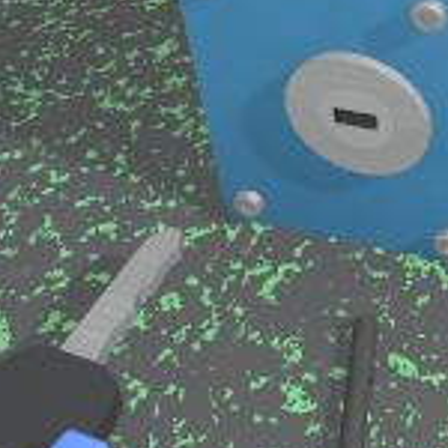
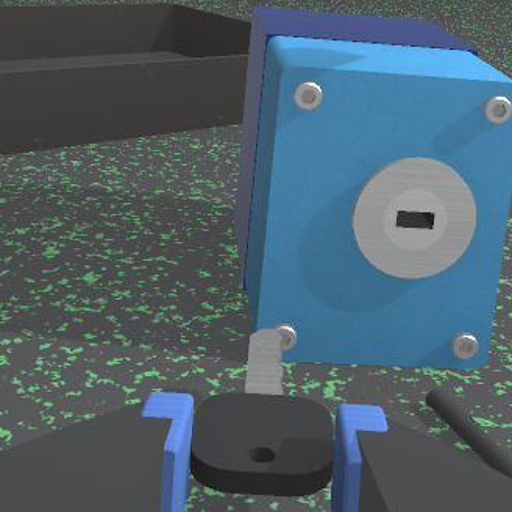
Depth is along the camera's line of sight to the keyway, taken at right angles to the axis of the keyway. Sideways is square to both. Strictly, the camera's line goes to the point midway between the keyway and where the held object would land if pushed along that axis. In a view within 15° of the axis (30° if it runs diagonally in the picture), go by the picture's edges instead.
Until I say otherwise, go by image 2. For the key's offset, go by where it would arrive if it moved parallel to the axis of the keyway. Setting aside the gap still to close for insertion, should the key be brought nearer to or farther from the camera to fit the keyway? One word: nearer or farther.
nearer

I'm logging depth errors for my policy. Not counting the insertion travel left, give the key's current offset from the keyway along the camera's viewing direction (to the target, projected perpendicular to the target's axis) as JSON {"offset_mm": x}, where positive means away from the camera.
{"offset_mm": 5.6}

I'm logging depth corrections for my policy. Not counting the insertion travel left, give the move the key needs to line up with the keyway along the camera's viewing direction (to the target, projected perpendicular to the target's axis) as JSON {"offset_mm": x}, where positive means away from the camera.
{"offset_mm": -5.6}

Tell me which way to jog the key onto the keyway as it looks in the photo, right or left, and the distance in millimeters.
Right, 34.4 millimeters

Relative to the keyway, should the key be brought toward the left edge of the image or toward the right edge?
It should be brought toward the right edge.

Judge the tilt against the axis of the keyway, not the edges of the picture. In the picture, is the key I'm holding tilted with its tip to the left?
No
